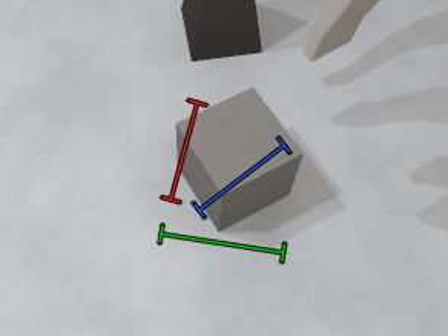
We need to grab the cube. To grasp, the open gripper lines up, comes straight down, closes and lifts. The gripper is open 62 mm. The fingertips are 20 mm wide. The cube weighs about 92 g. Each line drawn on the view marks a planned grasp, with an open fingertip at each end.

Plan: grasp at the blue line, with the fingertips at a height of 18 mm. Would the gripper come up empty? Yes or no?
No
